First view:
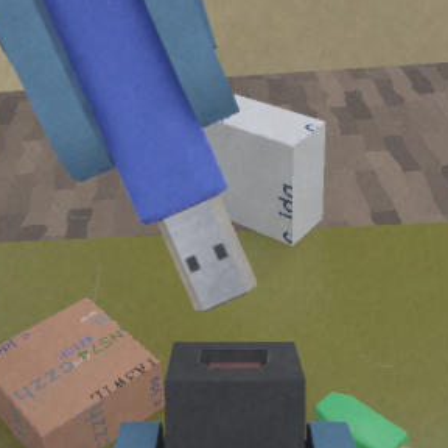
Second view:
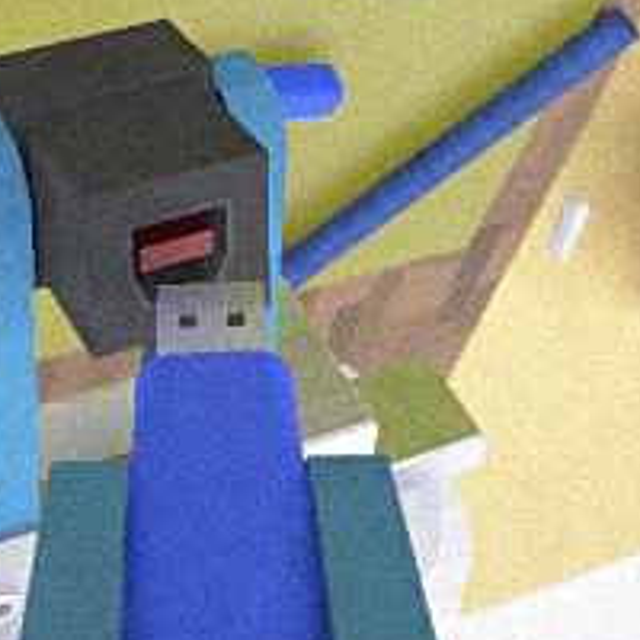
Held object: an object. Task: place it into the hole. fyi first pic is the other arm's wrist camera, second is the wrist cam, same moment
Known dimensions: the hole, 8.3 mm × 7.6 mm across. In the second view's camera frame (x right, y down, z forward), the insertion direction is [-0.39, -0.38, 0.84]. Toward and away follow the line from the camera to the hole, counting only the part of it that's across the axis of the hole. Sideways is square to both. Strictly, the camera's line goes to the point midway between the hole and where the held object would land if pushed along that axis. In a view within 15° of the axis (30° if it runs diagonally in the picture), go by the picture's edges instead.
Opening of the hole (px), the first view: (234, 359)
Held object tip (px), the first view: (227, 298)
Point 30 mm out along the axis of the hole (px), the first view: (234, 113)
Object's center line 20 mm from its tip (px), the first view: (160, 146)
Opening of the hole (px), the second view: (180, 256)
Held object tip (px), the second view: (212, 323)
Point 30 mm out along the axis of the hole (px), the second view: (368, 490)
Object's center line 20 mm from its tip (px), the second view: (219, 484)
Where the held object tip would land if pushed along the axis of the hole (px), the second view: (171, 270)
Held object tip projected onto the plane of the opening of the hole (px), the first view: (227, 362)

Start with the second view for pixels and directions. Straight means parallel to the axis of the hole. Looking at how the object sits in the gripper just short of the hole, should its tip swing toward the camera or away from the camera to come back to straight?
Its tip should swing 17° toward the camera.

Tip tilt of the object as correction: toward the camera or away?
As correction, the tip should be tilted 17° toward the camera.

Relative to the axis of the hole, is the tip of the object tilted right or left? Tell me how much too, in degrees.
18° right

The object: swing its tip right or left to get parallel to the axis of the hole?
Left

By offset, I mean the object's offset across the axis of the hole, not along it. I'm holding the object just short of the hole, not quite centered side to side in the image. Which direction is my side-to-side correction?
Rightward.

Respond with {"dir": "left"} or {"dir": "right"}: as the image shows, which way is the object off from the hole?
{"dir": "left"}

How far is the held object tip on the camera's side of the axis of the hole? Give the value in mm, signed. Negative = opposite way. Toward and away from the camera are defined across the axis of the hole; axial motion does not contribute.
-1

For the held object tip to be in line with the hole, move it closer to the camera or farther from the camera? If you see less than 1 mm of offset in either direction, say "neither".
neither

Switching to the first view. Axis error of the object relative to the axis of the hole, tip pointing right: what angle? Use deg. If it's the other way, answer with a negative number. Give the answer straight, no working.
+24
